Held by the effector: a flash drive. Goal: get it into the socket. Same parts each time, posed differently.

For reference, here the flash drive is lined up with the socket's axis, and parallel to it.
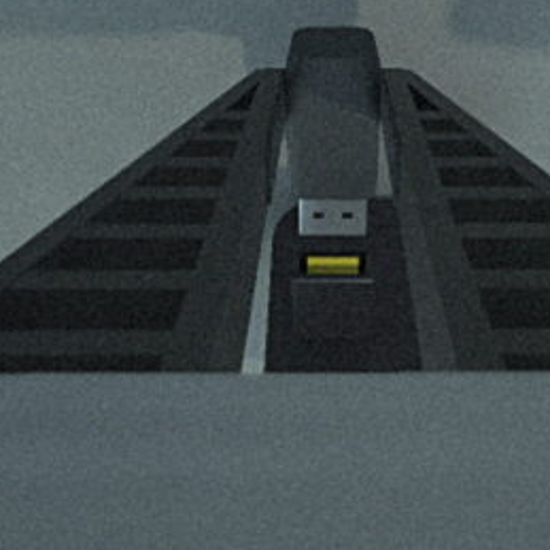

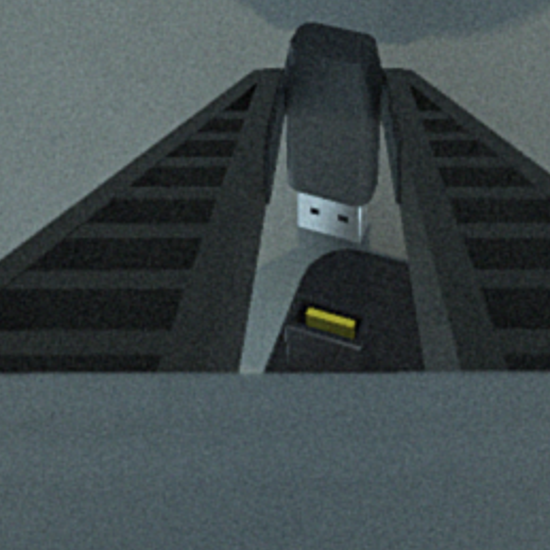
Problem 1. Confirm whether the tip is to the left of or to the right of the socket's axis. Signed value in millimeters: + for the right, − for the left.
1
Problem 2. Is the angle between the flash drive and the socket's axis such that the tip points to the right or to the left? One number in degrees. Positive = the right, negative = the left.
0
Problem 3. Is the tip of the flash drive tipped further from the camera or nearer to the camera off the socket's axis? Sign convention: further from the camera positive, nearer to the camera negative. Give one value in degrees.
0
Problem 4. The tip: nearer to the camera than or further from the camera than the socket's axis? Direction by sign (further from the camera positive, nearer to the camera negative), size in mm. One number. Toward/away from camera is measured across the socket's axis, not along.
2
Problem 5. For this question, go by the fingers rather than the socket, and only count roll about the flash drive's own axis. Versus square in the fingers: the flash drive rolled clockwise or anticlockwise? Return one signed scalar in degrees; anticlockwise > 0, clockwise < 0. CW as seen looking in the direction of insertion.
-19
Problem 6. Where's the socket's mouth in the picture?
(329, 319)

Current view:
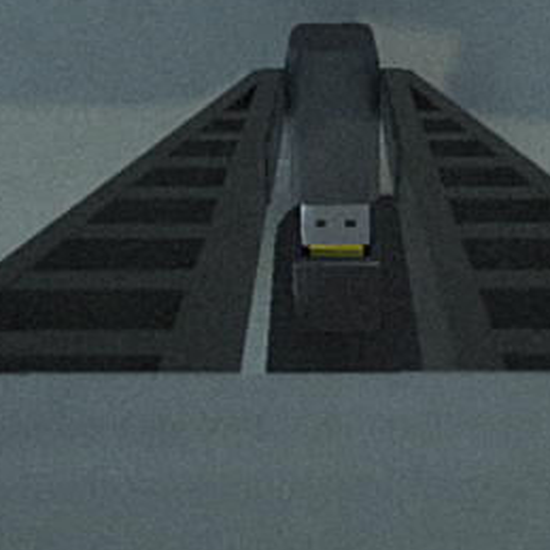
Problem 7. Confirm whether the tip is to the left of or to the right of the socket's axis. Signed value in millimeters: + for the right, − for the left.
0
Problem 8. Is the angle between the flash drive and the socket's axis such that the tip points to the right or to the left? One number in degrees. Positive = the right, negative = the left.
0
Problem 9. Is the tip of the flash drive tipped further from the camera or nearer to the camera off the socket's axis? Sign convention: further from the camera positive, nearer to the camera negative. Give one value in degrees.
0
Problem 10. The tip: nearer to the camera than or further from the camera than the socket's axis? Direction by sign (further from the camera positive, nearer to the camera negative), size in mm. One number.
0
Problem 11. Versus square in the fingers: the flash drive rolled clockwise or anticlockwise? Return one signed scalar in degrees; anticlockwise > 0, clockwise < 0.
0
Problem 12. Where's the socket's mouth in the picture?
(336, 245)
